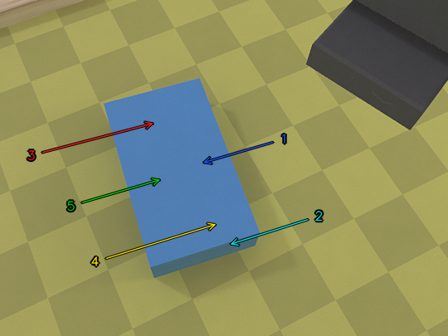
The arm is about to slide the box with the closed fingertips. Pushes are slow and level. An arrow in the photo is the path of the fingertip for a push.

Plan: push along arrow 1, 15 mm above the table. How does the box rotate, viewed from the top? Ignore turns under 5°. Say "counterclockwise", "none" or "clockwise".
none
